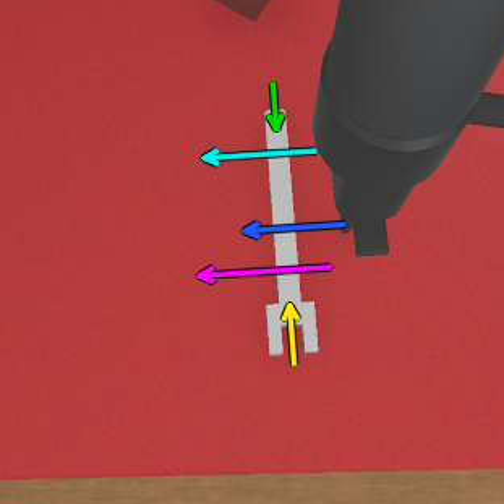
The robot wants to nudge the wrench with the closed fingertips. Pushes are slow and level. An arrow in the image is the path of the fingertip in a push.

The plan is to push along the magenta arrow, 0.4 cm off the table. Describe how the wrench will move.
It slides, and turns clockwise by about 40° (seen from above).
